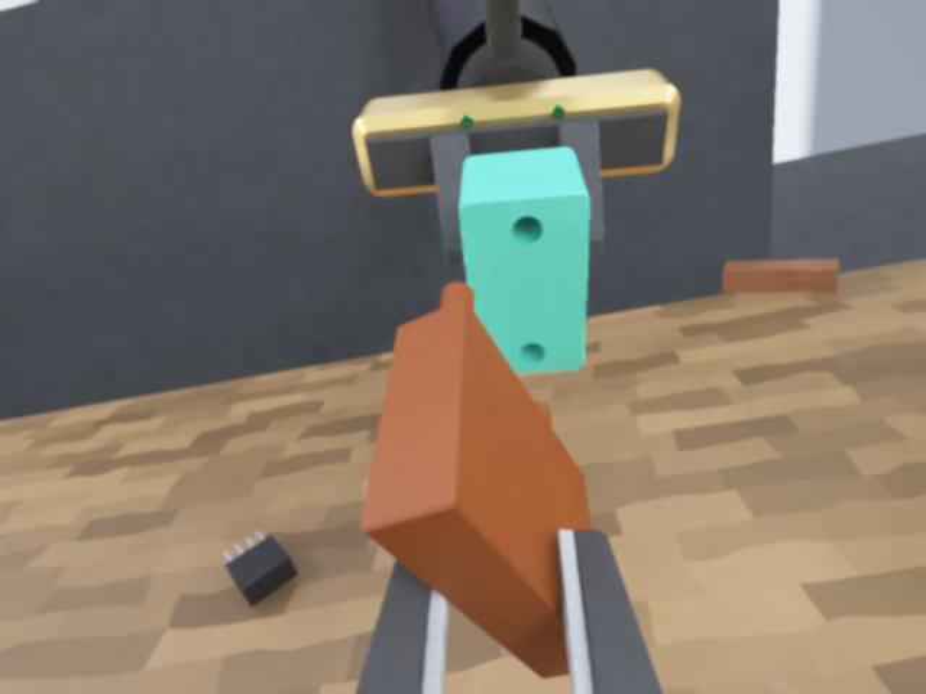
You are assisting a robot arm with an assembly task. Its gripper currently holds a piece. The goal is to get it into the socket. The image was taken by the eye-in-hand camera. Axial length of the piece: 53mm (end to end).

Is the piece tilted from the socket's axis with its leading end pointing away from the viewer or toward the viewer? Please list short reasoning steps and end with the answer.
If it were straight, the piece would be seen about 40° from end-on
It's seen about 42° from end-on
Its tail end leans 42 - 40 = 2° away from the viewer, so its leading end points toward the viewer
Answer: Toward

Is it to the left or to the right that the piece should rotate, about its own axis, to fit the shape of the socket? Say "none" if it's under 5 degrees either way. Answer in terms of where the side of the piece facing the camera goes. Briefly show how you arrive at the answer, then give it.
Across its leading end, its midline runs from (487,361) to (513,351)
Matched to the socket, that would run from (486,357) to (515,355)
So it's rolled about 23° to the left
Answer: Right

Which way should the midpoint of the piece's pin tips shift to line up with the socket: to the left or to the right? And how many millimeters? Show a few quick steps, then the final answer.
Leading end at (500,356), socket at (529,297)
Gap along the axis ≈ 25.4 mm
Pushed straight in, it lands at (499,290)
Its miss has a component of 30.3 px to the left
Scale that way ≈ 4.06 px/mm
Offset = 30.3 / 4.06 = 7.5 mm
Answer: Right, 7.5 mm

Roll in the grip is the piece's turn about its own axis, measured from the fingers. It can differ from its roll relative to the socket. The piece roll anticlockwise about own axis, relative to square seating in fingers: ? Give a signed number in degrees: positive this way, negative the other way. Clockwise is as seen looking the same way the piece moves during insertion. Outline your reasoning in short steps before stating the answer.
Across its leading end, its midline runs from (487,361) to (513,351)
Square in the fingers, that would run from (485,356) to (515,356)
So it's rolled about 25° anticlockwise
Answer: 25

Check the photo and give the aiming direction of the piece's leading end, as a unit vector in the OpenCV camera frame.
[0.03, -0.66, 0.75]

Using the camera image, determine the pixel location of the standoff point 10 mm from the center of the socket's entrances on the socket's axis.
(532,320)

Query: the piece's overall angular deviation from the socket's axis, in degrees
2 degrees
